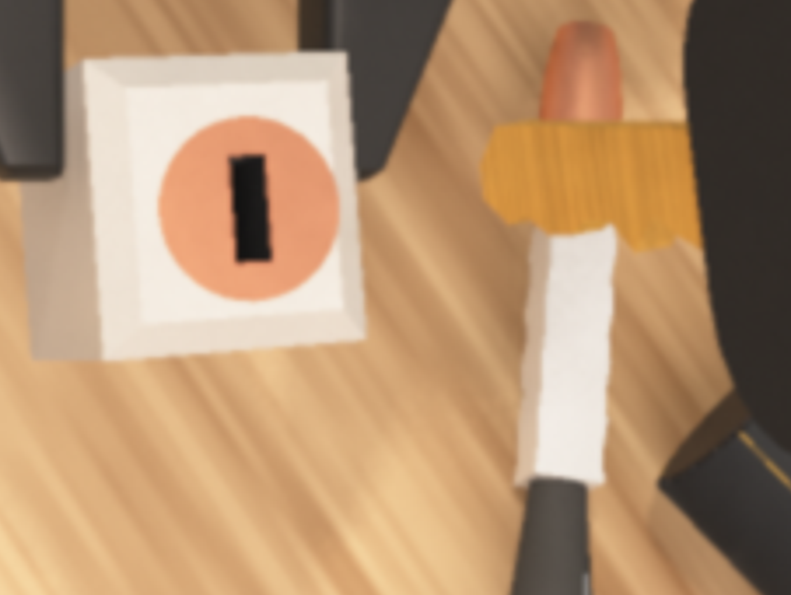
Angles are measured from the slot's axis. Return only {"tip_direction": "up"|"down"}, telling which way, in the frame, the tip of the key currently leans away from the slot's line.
{"tip_direction": "up"}
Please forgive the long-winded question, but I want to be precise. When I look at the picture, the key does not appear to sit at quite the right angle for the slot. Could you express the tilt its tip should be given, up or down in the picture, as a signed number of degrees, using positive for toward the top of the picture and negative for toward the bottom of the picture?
-7°
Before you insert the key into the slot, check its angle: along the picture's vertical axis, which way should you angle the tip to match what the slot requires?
Down
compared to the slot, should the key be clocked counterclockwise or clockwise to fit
clockwise
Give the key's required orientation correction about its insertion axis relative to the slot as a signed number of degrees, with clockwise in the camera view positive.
7°
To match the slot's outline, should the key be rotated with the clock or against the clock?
with
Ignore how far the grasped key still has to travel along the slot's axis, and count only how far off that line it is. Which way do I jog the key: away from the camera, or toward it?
toward
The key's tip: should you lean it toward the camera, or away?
away
